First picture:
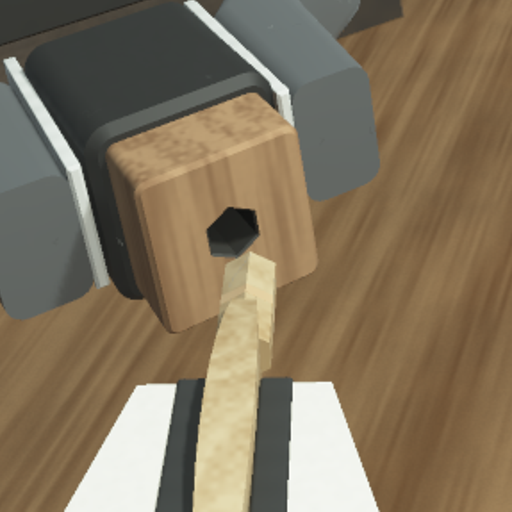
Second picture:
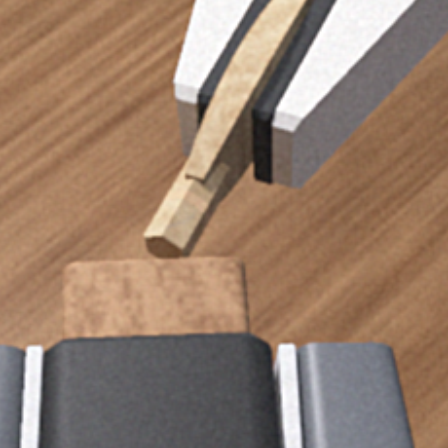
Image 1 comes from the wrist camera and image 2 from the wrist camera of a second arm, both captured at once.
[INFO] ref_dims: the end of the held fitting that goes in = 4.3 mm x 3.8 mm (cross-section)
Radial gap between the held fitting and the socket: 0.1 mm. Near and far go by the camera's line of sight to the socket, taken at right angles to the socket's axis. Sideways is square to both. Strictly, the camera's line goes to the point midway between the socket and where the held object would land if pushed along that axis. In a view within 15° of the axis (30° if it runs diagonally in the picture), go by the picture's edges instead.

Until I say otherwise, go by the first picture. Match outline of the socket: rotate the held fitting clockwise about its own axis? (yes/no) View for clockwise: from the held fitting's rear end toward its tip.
no

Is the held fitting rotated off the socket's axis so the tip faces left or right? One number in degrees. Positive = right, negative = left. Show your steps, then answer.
Tip at (251, 274)
20 mm back along its center line: (230, 473)
If it were straight, that would be at (385, 437)
The difference has a component of 141.9 px left
At about 16.72 px/mm, that's 141.9 / 16.72 = 8.5 mm
Its rear end leans asin(8.5 / 20) = 25° that way, so its tip points right
So: 25
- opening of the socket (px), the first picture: (233, 232)
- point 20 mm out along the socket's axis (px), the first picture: (355, 377)
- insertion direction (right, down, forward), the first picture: [-0.46, -0.31, 0.83]
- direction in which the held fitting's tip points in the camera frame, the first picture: [0.01, -0.38, 0.92]
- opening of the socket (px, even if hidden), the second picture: (153, 309)
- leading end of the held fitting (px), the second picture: (164, 250)
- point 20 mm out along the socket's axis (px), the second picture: (146, 122)
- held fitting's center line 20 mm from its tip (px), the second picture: (260, 83)
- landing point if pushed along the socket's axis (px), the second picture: (166, 308)
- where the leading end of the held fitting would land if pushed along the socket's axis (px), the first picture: (221, 237)
